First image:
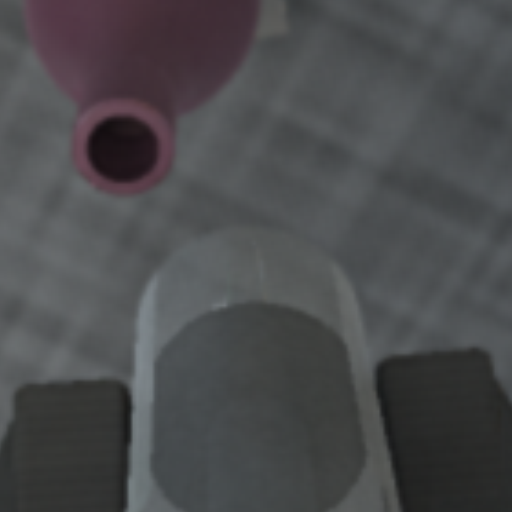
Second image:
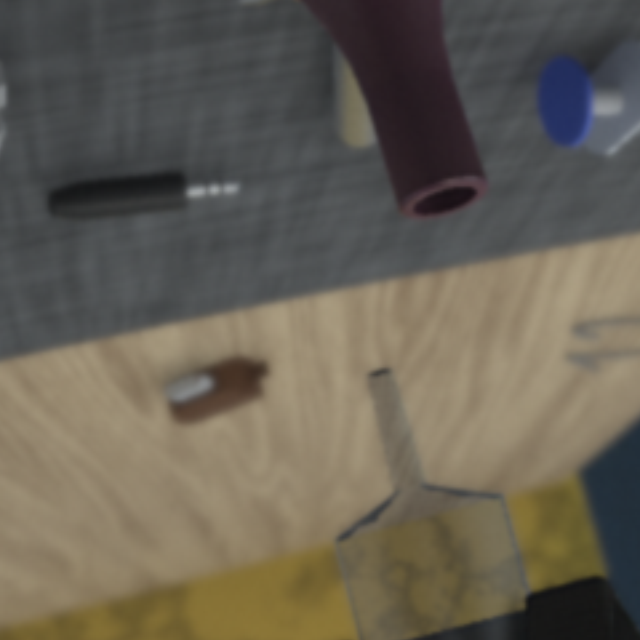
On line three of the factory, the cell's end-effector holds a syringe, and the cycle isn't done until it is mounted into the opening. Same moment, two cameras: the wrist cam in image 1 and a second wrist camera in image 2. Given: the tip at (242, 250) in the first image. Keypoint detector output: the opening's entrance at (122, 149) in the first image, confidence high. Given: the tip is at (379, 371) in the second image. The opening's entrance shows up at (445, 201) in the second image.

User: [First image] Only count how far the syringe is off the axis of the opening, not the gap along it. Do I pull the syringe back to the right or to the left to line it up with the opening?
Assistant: left
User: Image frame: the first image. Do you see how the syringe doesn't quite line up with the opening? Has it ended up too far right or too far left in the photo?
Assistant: It's ended up too far right.
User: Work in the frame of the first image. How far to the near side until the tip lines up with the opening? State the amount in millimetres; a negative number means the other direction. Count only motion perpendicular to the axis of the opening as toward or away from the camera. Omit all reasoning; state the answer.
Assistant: 2.5
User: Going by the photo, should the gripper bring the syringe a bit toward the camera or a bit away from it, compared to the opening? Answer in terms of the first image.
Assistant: A bit toward the camera, 2.5 mm.
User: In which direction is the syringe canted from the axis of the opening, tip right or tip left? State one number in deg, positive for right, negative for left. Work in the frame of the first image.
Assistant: -1
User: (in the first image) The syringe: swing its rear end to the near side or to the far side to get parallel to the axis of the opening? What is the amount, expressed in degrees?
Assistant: Far side, 1 degree
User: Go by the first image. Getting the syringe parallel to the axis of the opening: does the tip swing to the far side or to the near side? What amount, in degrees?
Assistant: Near side, 1 degree
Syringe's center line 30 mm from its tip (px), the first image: (255, 421)
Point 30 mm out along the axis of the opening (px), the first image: (104, 290)
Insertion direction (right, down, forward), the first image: [0.05, -0.37, 0.93]
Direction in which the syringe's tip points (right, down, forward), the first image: [0.03, -0.35, 0.94]
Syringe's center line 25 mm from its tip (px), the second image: (443, 611)
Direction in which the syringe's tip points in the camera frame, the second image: [-0.25, -0.96, 0.15]
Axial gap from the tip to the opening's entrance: 16.0 mm
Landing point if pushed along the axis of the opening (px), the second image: (338, 228)
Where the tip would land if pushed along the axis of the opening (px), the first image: (240, 178)
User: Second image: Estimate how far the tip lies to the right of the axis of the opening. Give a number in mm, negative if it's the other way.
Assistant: -11.5
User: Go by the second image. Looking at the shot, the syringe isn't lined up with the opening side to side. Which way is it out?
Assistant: Left
